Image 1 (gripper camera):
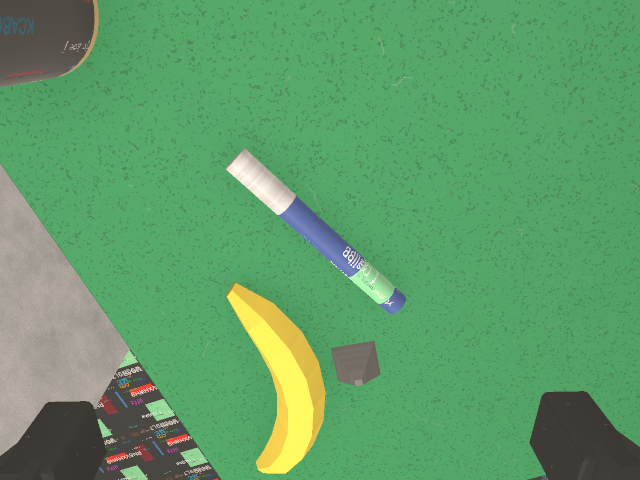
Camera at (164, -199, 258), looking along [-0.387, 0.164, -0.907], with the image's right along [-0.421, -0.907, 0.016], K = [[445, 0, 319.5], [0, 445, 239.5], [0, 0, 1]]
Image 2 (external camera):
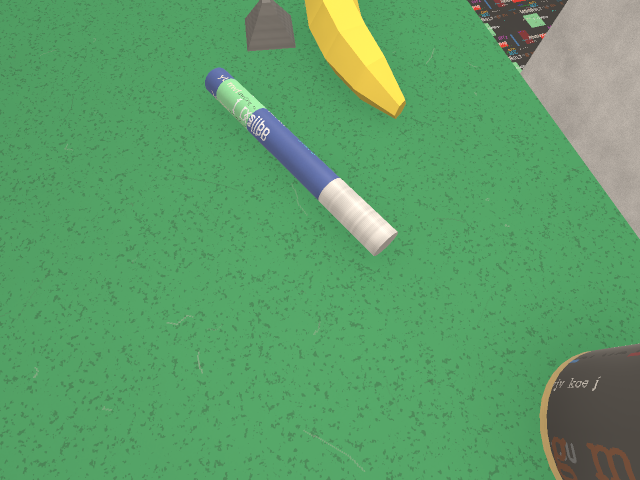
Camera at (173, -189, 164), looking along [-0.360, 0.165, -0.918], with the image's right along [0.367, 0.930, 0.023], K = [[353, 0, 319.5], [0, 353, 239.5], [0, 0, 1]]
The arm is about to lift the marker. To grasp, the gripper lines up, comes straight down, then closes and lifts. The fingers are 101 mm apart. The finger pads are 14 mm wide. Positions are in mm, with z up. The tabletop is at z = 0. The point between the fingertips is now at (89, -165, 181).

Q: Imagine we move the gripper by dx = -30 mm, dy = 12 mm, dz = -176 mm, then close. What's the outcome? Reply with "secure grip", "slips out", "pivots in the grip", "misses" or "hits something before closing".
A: secure grip

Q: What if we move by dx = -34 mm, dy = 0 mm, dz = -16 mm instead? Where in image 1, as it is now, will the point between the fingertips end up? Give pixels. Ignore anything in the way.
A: (366, 456)

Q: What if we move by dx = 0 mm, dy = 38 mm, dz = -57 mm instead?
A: (220, 332)
